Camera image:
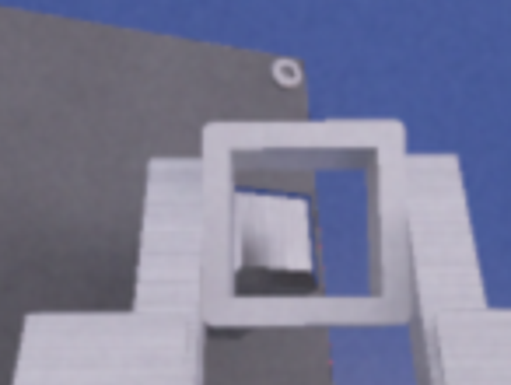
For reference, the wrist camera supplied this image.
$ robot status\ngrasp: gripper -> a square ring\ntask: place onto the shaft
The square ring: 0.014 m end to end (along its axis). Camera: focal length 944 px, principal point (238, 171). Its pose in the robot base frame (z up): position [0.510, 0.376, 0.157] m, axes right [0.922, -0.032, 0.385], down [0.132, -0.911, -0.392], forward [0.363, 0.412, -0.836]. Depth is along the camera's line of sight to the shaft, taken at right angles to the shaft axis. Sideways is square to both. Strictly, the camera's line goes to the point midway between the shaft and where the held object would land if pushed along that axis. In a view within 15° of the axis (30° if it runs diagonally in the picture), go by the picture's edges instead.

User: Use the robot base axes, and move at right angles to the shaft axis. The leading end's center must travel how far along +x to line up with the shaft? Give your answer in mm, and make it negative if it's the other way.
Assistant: 1.8
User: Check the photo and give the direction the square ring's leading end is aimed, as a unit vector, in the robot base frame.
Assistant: [0.41, 0.24, -0.88]
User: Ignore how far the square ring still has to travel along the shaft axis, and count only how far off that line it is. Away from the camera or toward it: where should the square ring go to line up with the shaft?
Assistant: Away from it
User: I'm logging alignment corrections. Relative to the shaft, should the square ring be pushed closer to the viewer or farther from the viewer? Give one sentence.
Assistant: It should be pushed farther from the viewer.
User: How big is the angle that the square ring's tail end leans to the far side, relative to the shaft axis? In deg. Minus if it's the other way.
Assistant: -28
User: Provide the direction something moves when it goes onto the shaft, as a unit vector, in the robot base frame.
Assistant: [0.00, 0.00, -1.00]
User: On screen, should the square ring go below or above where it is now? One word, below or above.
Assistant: above
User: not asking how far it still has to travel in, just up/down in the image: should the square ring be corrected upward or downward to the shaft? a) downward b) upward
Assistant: b
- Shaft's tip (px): (274, 231)
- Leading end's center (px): (300, 235)
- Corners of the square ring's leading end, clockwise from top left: (210, 148), (388, 145), (395, 326), (210, 327)
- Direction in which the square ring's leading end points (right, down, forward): [0.03, 0.18, 0.98]
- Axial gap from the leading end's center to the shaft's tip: 11.5 mm
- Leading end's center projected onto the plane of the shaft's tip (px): (265, 262)
